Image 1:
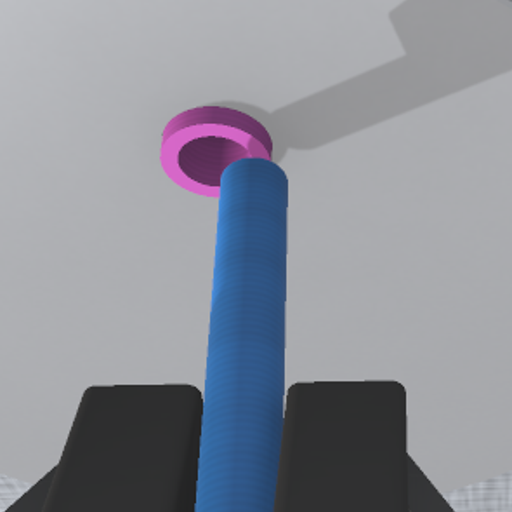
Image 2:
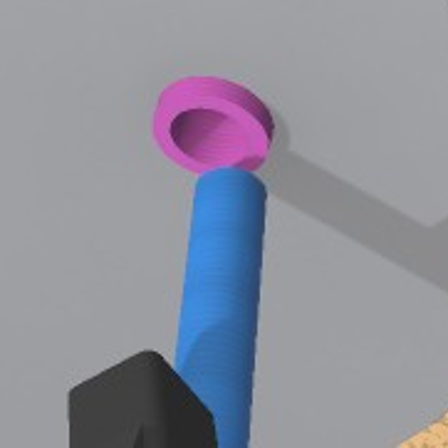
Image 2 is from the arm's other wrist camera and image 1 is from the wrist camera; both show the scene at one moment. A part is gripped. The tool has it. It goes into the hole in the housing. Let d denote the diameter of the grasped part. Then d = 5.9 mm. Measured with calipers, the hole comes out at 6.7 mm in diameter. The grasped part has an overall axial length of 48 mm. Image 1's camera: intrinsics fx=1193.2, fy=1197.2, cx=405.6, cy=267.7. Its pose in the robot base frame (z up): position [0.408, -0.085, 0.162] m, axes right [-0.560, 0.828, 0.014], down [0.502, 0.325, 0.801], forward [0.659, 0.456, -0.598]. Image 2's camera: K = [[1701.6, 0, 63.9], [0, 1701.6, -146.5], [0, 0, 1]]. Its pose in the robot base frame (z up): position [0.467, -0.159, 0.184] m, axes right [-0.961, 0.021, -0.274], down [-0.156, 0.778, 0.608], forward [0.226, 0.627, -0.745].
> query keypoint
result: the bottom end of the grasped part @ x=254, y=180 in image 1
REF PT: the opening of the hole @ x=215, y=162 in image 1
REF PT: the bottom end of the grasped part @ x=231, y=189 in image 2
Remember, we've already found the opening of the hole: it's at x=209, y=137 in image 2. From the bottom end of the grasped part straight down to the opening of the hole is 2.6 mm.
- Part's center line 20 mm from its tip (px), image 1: x=246, y=356
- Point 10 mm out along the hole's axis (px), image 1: x=206, y=251
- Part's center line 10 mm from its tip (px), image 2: x=221, y=286
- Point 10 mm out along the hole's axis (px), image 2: x=182, y=231
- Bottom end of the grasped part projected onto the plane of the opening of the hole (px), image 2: x=237, y=165
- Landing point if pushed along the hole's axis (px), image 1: x=256, y=158
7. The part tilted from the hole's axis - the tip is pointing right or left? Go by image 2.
Left
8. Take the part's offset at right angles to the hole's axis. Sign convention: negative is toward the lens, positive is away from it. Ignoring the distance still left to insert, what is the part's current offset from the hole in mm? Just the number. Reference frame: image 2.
2.4
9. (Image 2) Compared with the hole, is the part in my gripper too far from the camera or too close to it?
It's too far from the camera.
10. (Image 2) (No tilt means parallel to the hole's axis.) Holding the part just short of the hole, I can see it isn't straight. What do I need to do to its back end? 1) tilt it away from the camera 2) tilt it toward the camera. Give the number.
1
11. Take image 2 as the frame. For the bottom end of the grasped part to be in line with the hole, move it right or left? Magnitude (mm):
2.8 mm left
